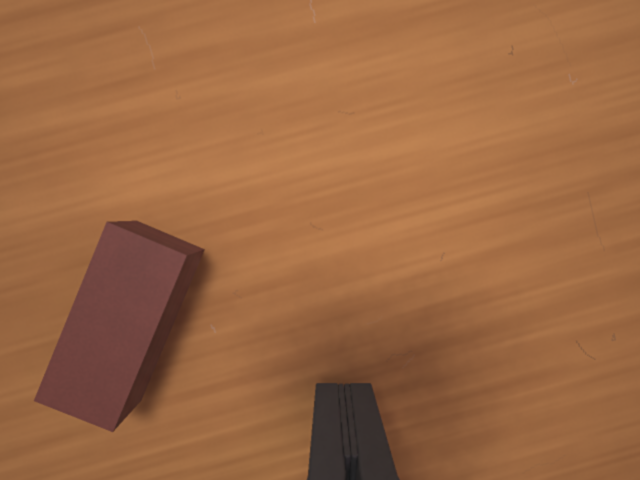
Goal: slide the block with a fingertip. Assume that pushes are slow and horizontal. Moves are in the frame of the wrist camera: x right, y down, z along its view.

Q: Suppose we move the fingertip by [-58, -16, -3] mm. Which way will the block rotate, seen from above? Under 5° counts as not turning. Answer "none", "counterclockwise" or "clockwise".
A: clockwise

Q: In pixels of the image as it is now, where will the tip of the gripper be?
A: [128, 343]

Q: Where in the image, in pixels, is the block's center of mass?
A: [125, 319]

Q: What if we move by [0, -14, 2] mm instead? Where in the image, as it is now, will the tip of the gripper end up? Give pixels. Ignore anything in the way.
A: [342, 347]

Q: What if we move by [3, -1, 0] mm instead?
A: [355, 396]
